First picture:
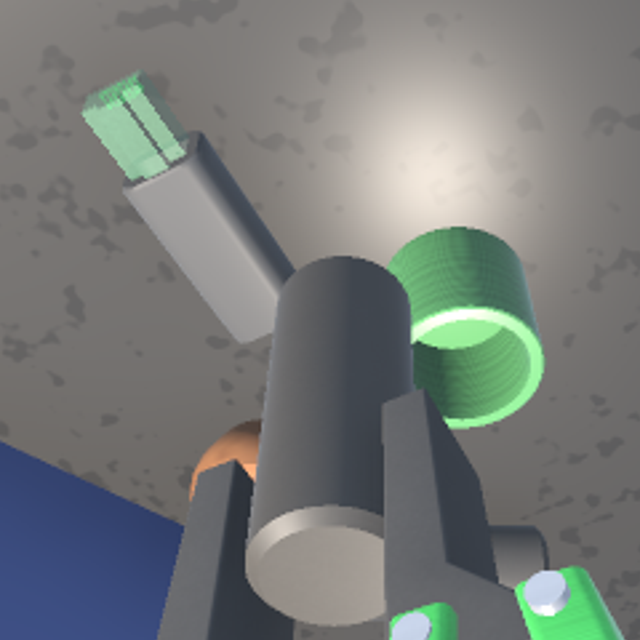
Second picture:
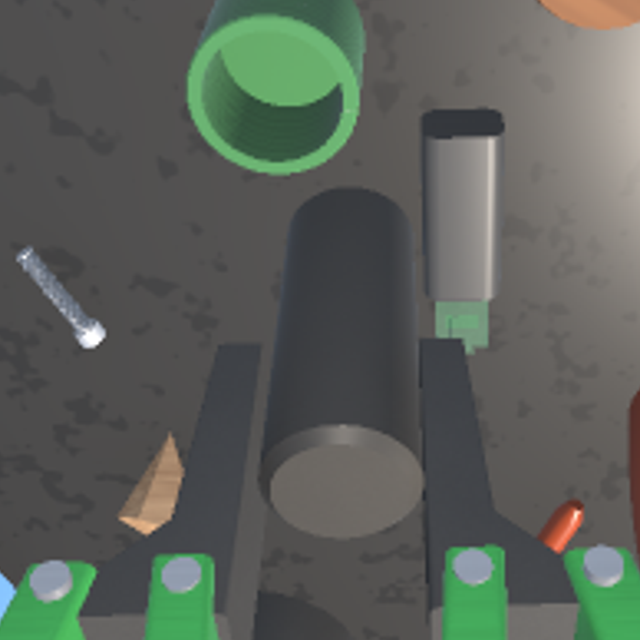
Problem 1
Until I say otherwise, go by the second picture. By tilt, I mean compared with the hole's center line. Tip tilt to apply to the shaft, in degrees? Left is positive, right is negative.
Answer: -1.8°

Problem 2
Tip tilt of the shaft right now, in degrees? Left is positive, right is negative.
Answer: +1.8°

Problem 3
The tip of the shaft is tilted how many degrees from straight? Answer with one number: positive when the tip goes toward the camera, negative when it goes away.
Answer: +2.0°

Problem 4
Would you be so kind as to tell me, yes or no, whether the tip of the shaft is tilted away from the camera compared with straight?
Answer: No

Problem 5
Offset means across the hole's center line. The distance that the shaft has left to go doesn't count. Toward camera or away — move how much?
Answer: 23 mm toward the camera.

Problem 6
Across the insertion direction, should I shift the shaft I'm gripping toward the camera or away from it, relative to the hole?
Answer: I should shift it toward the camera.

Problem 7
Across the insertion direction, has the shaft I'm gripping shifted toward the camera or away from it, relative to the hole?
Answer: It has shifted away from the camera.

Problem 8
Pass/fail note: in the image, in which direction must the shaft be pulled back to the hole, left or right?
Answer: Left

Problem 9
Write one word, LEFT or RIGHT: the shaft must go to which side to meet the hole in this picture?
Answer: LEFT
